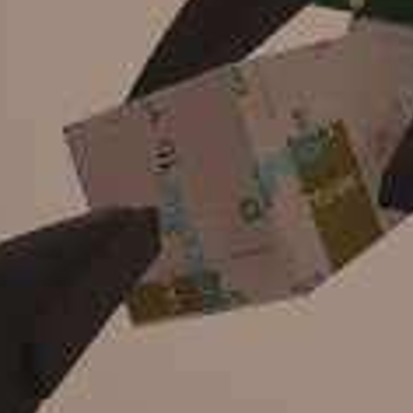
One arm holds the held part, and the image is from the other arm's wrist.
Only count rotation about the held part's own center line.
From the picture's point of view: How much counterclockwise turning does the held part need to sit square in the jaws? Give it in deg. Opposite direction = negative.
-30
